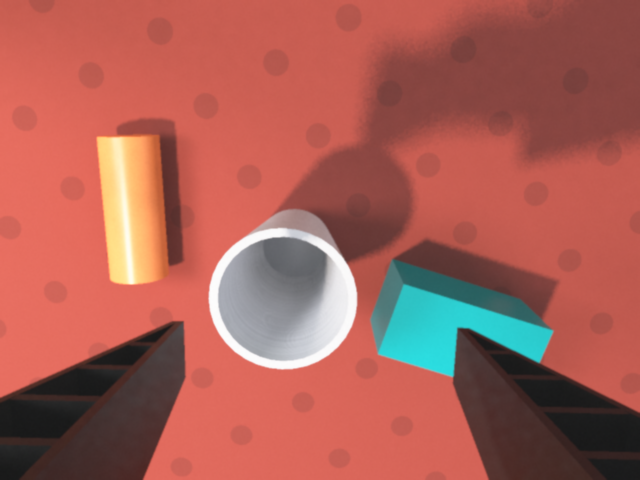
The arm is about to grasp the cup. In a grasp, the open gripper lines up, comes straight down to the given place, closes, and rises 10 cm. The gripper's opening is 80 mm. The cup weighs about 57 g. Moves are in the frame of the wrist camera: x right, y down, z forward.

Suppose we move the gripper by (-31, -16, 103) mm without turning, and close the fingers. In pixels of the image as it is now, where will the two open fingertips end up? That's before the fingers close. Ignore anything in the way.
(172, 273) and (339, 277)

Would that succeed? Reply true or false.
false

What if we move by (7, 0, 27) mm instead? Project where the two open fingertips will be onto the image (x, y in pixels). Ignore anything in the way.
(224, 334) and (456, 339)

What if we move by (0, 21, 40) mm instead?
(211, 386) and (428, 391)

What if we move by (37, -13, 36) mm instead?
(312, 294) and (535, 300)

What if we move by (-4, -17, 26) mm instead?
(192, 284) and (426, 289)
